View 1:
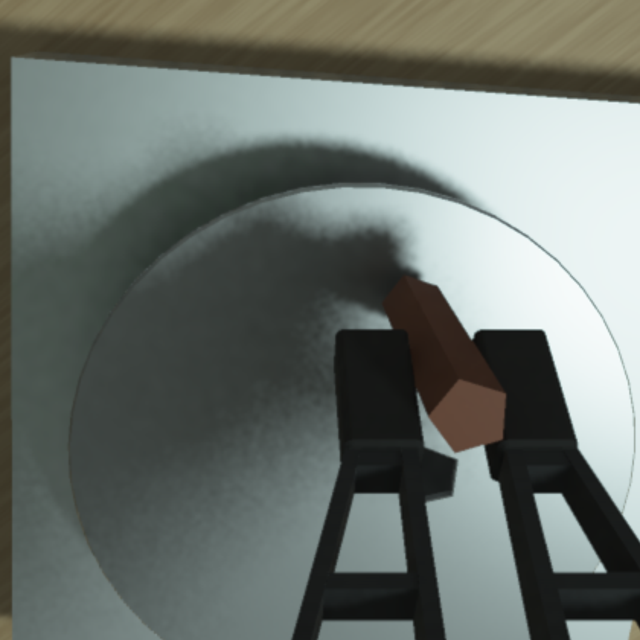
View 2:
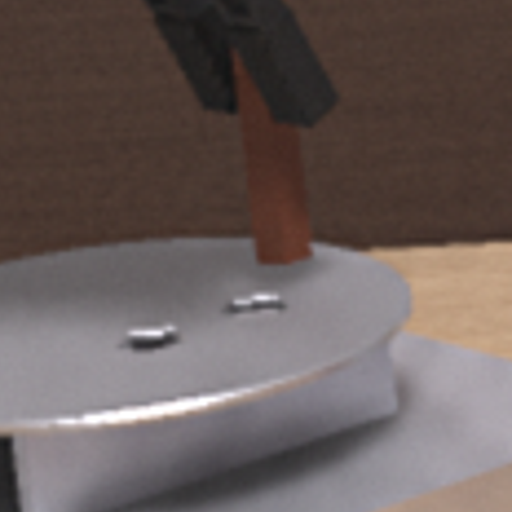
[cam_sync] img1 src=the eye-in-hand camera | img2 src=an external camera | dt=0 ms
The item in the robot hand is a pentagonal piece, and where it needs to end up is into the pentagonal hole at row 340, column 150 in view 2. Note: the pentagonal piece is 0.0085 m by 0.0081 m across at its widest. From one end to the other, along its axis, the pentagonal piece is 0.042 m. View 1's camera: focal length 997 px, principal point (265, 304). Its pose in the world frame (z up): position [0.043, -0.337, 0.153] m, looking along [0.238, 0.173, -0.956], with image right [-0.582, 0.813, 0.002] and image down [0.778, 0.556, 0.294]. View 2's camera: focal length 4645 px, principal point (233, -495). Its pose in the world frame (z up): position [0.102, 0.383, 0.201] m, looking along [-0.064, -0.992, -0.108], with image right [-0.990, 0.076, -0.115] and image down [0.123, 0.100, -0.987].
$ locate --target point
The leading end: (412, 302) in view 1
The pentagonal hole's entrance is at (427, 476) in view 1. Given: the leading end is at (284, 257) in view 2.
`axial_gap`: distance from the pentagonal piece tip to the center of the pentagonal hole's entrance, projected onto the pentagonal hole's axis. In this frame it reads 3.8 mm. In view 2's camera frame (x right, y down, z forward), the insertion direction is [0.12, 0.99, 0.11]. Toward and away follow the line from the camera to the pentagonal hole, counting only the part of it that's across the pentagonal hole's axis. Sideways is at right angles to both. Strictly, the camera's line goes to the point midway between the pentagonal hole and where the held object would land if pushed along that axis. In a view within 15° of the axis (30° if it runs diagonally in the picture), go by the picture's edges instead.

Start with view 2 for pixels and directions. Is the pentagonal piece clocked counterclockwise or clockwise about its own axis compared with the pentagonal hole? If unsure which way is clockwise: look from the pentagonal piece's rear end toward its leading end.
counterclockwise
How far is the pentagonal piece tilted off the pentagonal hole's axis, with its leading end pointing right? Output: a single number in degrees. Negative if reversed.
-0.3
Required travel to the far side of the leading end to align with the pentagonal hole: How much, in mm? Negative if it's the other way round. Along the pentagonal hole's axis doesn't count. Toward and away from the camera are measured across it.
-21.8
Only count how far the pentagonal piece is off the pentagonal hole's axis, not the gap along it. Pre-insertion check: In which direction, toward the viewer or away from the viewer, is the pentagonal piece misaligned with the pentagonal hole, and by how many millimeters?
Away from the viewer, 21.8 mm
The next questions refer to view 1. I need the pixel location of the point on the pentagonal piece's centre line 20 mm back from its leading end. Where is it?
(435, 348)
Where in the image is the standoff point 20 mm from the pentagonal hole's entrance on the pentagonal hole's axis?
(450, 542)
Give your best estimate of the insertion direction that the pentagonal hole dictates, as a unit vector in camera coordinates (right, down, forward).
[0.00, -0.29, 0.96]
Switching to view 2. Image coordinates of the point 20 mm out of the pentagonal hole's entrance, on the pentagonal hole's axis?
(134, 206)
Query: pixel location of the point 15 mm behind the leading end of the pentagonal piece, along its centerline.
(272, 159)
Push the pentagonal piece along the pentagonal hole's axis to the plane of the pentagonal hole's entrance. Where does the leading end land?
(286, 282)
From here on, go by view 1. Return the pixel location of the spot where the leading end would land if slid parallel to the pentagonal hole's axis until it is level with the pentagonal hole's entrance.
(408, 295)
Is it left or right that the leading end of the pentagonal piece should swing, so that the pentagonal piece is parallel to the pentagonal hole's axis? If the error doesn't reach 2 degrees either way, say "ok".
ok
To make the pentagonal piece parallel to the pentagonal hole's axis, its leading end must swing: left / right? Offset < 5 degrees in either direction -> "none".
none
